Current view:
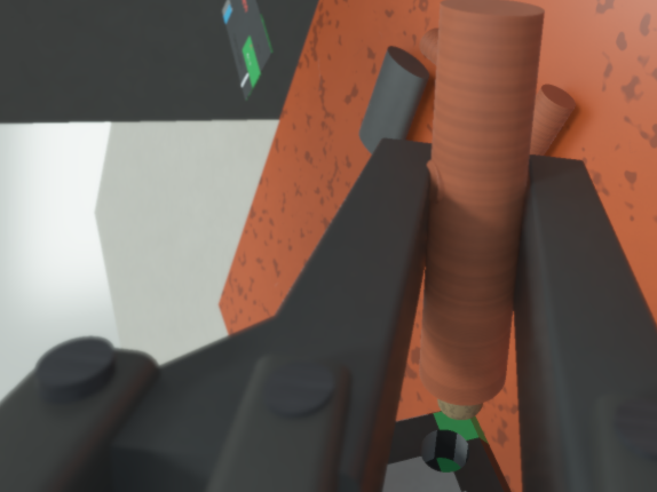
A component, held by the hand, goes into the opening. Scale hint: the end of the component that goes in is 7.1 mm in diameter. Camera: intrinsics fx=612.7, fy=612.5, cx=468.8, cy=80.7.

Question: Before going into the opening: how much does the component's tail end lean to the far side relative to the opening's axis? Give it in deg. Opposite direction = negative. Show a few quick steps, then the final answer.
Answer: Tip at (460, 402)
50 mm back along its center line: (485, 96)
If it were straight, that would be at (497, 98)
The difference has a component of 0.8 px to the far side
At about 2.33 px/mm, that's 0.8 / 2.33 = 0.3 mm
Its tail end leans asin(0.3 / 50) = 0° that way
Answer: 0
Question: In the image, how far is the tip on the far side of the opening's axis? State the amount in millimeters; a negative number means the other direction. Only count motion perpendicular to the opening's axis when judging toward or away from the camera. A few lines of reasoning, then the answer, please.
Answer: Tip at (460, 402), opening at (444, 450)
Gap along the axis ≈ 6.4 mm
Pushed straight in, it lands at (456, 435)
Its miss has a component of 16.5 px to the far side
Scale that way ≈ 5.45 px/mm
Offset = 16.5 / 5.45 = 3.0 mm
Answer: +3.0
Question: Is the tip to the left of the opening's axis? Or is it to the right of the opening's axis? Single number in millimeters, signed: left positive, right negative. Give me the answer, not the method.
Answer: -1.4
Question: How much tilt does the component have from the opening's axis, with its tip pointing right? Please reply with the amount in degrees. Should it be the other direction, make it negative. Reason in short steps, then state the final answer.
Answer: Tip at (460, 402)
50 mm back along its center line: (485, 96)
If it were straight, that would be at (497, 98)
The difference has a component of 13.0 px left
At about 7.56 px/mm, that's 13.0 / 7.56 = 1.7 mm
Its tail end leans asin(1.7 / 50) = 2° that way, so its tip points right
Answer: +2
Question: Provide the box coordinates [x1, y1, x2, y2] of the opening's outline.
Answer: [420, 429, 469, 472]
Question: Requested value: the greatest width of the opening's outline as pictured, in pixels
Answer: 50
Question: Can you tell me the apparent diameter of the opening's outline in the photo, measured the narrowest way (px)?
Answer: 43
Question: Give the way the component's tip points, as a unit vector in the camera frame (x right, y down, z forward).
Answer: [-0.07, 0.96, 0.28]
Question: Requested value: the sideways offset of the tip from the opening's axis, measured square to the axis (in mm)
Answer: 3.4
